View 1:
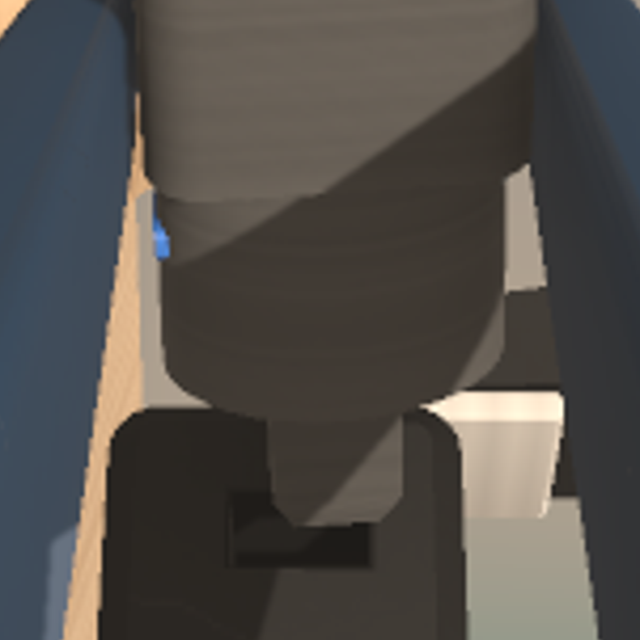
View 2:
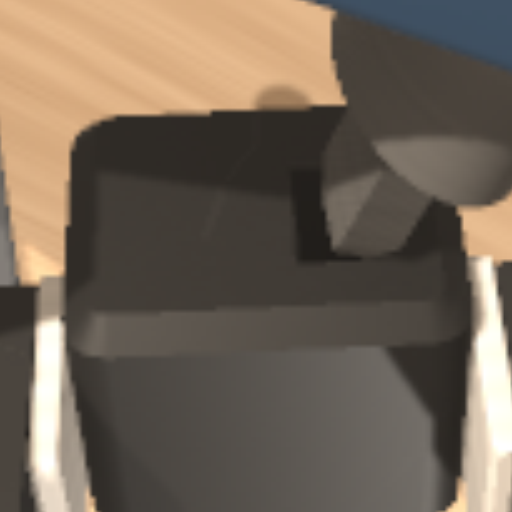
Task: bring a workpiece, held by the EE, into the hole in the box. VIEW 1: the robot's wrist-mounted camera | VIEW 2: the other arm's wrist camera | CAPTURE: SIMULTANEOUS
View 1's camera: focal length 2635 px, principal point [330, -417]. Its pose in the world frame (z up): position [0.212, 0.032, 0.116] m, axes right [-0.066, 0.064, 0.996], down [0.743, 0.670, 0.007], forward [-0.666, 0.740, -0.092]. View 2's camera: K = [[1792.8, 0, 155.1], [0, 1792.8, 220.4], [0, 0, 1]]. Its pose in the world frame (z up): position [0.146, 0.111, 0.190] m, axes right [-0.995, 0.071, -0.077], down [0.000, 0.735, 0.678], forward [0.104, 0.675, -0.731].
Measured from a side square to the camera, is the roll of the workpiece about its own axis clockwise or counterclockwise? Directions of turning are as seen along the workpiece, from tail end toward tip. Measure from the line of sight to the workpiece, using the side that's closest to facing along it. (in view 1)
counterclockwise
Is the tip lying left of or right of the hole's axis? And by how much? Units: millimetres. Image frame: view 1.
right, 2.2 mm
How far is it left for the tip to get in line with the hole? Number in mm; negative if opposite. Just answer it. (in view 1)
2.2
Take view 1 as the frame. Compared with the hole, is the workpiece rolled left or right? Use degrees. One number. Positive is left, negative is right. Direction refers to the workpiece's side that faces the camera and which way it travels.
-5
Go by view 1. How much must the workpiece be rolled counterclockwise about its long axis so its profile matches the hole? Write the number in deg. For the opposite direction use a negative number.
-5
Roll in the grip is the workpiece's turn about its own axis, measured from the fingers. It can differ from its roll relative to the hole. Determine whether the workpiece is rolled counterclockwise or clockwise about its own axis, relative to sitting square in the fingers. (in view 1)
counterclockwise
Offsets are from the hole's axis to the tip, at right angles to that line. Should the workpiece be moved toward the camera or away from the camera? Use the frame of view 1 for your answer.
toward the camera
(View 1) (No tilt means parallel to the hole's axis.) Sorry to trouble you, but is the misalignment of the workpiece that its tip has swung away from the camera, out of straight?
No
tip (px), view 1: [335, 508]
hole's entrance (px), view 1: [300, 526]
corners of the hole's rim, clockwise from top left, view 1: [230, 488], [370, 488], [371, 565], [228, 565]
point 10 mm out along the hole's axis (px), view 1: [299, 460]
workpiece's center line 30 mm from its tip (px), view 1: [331, 119]
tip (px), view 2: [346, 225]
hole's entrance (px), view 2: [332, 210]
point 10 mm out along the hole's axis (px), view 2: [331, 102]
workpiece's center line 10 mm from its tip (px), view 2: [407, 120]
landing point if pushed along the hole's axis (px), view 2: [346, 234]
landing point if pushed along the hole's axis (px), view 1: [335, 514]
